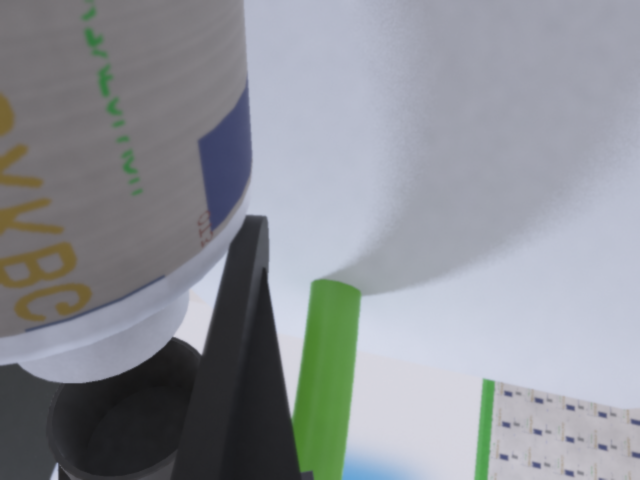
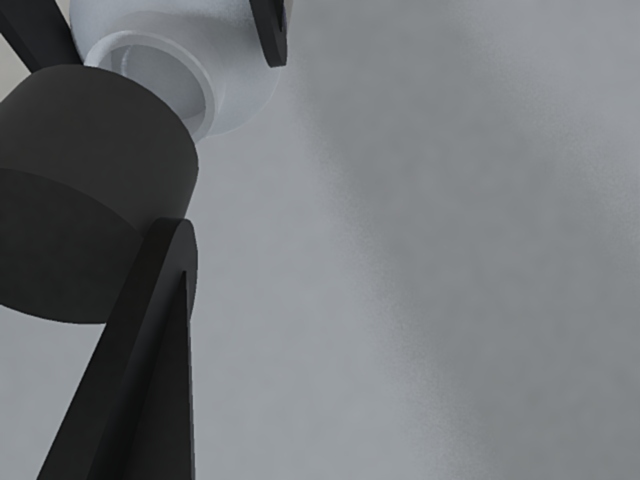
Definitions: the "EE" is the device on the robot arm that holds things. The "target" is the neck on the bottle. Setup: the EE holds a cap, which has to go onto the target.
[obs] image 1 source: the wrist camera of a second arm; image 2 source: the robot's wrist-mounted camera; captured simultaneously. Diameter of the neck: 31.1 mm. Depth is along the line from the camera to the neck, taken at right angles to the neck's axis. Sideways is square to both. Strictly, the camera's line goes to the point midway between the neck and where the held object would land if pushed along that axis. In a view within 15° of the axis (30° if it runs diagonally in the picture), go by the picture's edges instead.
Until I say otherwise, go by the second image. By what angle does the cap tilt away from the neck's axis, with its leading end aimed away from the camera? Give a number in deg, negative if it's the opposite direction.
0

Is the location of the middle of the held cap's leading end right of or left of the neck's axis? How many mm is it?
2.3 mm left

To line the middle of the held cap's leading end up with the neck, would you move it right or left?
right
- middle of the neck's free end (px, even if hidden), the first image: (103,307)
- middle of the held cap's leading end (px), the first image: (132,398)
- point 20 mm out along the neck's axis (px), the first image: (128,366)
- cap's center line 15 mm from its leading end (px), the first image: (146,429)
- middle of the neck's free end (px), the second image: (151,98)
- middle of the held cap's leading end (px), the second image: (107,150)
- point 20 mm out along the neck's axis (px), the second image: (123,148)
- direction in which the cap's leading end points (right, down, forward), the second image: [0.03, -0.71, 0.70]
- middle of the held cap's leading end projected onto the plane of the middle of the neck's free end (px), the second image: (147,82)
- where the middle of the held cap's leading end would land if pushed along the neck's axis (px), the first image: (99,324)
